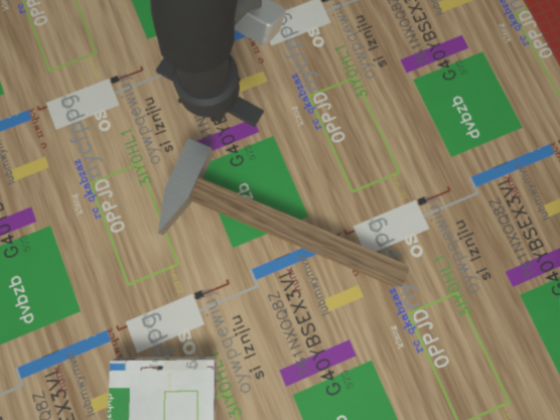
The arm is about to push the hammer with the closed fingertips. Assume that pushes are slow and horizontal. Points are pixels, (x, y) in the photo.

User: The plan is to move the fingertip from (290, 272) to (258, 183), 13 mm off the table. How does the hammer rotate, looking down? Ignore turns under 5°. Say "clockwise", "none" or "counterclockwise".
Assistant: counterclockwise
